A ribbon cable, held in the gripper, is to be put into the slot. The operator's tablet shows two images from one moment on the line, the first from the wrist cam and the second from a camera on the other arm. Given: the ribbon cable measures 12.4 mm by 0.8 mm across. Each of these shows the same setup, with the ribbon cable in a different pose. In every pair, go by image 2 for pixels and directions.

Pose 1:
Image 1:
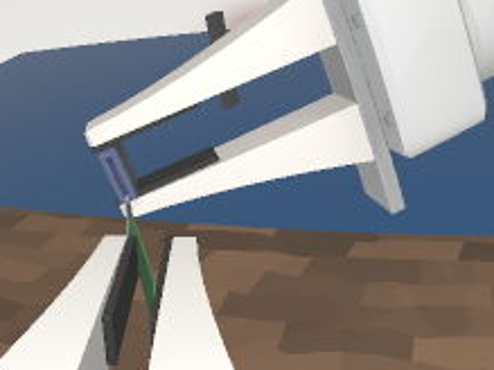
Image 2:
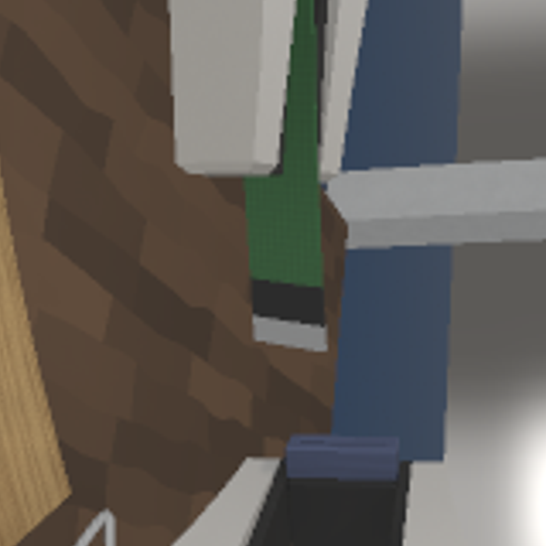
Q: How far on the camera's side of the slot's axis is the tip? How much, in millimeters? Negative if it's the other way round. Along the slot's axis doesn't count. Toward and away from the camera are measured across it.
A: -1.3
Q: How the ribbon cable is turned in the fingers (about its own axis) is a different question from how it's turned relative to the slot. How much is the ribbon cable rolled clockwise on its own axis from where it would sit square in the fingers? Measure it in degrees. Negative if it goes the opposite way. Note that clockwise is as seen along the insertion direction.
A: -1
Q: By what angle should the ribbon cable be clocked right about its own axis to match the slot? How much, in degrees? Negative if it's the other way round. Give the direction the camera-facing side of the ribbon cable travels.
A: 22
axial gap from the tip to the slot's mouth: 15.5 mm

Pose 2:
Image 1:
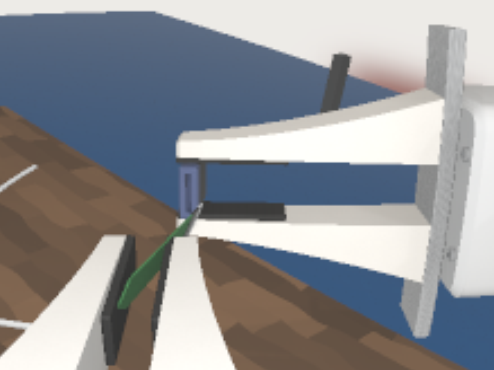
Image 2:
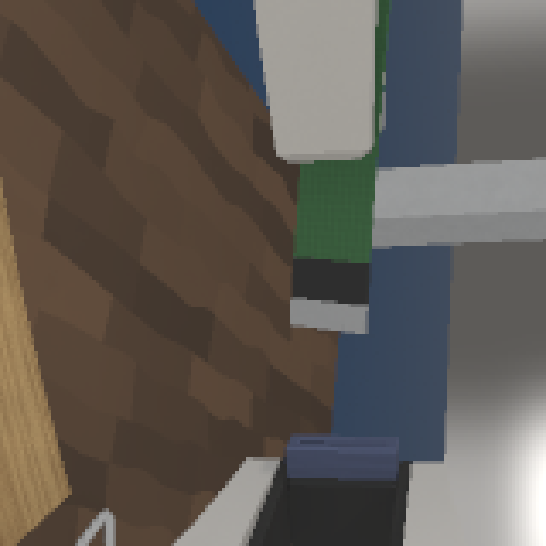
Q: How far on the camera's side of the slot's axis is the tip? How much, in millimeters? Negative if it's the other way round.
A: 4.5
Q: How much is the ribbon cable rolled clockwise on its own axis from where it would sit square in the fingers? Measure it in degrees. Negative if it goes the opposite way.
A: 24
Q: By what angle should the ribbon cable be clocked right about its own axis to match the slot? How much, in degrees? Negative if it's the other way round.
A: 23
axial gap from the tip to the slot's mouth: 19.3 mm
